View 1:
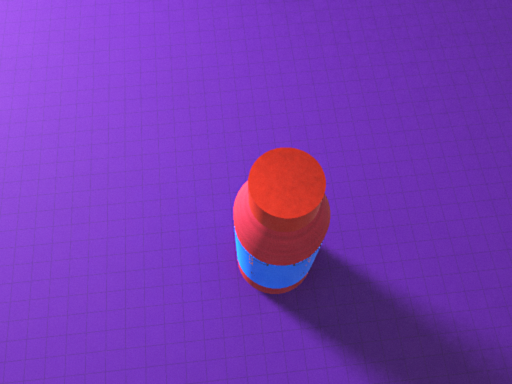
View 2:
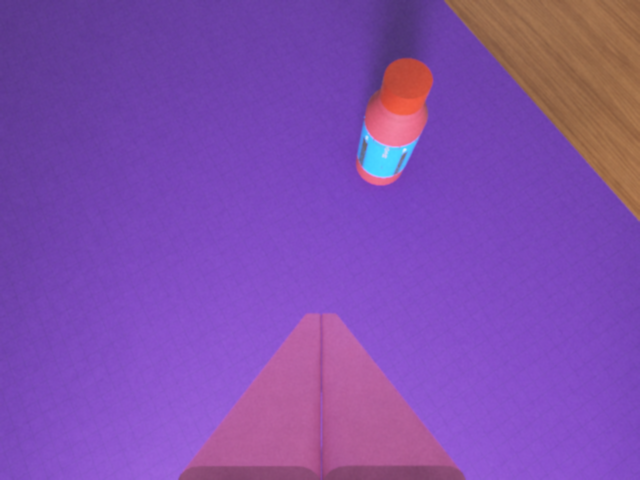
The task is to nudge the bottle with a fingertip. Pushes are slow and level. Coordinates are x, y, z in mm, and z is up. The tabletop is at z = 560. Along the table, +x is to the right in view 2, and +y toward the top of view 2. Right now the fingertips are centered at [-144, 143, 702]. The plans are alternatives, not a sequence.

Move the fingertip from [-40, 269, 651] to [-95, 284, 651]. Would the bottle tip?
Yes.

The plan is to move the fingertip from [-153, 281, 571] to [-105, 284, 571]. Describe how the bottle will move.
It slides along, and stays upright.
